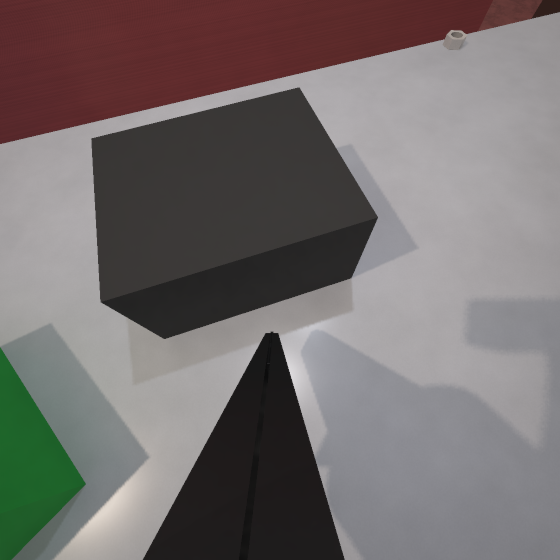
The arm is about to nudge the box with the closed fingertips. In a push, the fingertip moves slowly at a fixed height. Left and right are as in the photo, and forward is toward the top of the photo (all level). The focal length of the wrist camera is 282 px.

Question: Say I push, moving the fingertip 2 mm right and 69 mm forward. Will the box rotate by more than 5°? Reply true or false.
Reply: true

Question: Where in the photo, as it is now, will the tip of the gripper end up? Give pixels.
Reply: (276, 238)

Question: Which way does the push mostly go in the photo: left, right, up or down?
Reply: up

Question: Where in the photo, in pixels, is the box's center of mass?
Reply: (231, 213)
